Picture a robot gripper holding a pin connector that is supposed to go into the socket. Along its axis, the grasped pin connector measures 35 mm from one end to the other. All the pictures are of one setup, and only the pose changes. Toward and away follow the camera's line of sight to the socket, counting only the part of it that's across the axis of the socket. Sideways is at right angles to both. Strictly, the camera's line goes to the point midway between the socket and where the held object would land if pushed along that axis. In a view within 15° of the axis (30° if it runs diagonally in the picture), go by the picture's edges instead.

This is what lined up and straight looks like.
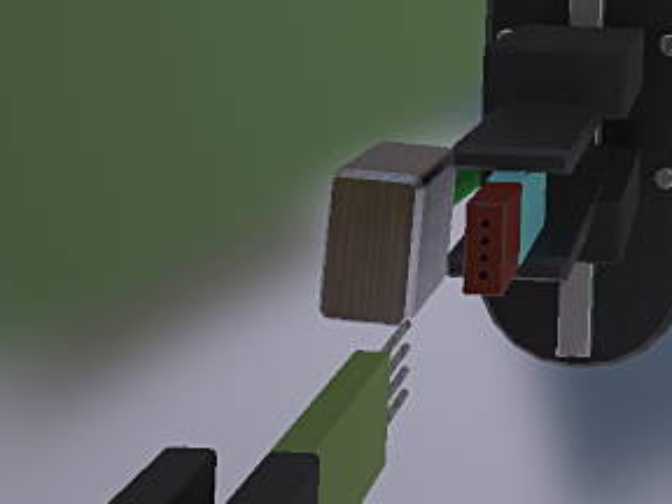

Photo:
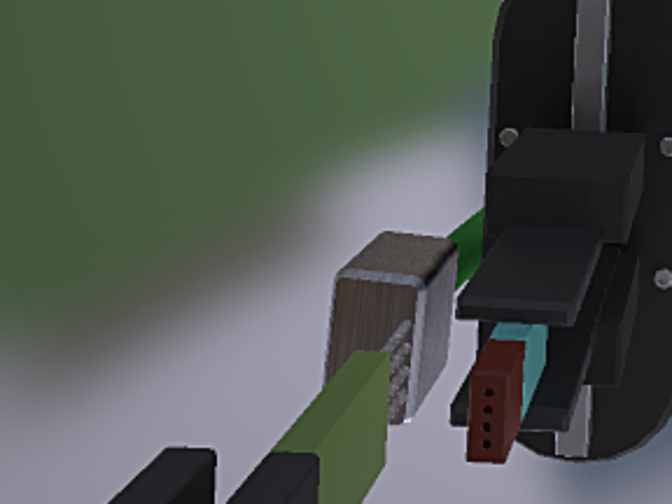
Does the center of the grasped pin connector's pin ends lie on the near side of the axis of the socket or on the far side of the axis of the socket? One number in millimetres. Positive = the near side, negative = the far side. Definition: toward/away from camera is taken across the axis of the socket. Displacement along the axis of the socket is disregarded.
23

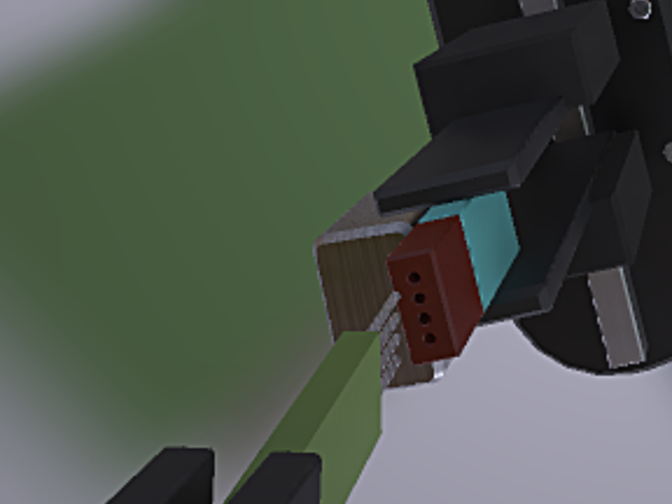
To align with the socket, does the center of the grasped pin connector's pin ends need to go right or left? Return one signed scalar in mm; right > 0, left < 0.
1
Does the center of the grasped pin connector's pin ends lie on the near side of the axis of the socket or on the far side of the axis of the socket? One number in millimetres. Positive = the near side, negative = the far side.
1

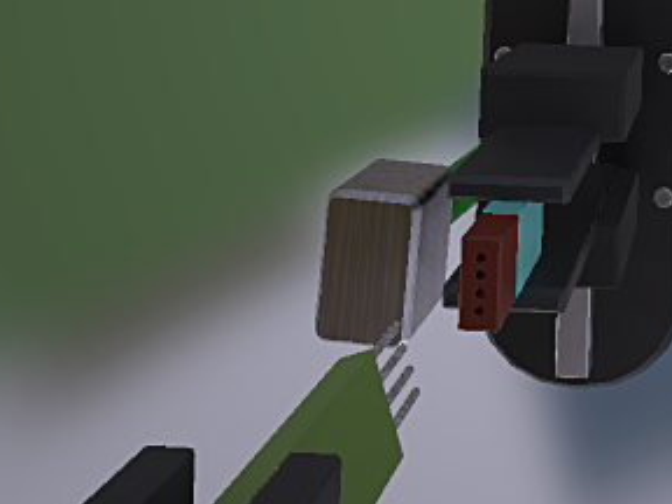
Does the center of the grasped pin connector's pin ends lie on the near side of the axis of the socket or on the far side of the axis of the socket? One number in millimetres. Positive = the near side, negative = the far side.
4

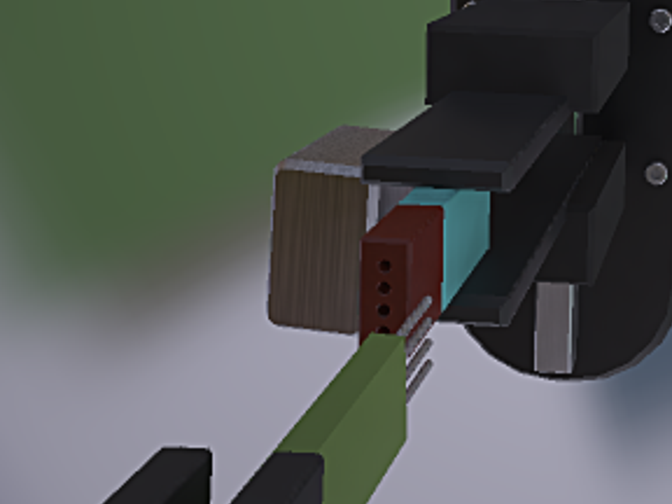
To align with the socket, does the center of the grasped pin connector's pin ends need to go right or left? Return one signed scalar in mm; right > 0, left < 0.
-6

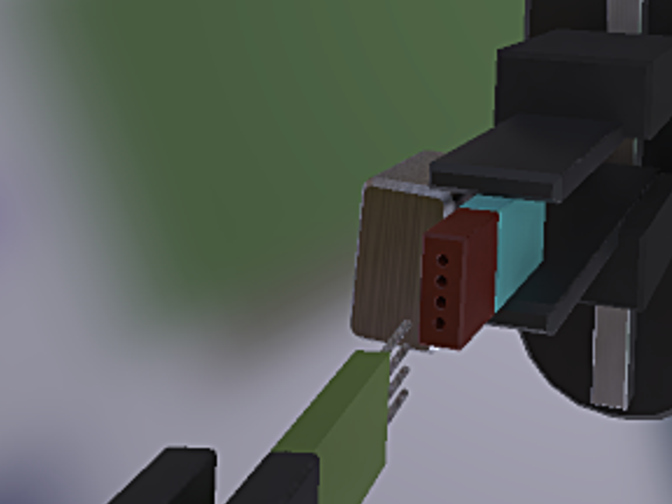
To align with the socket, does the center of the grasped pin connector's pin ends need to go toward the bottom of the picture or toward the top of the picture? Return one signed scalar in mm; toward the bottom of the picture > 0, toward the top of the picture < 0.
-3

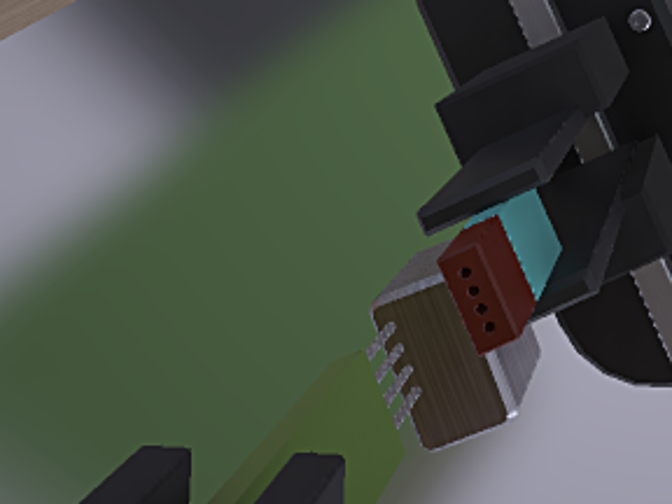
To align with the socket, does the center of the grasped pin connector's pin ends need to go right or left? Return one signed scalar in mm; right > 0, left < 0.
3

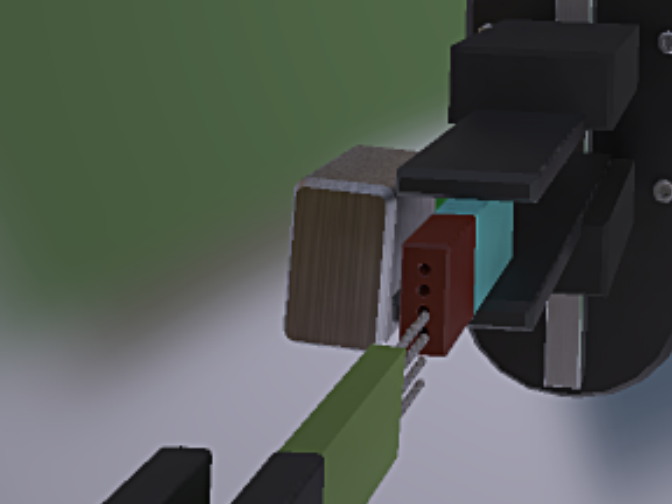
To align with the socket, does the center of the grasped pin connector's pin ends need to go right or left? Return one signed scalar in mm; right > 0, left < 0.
-3
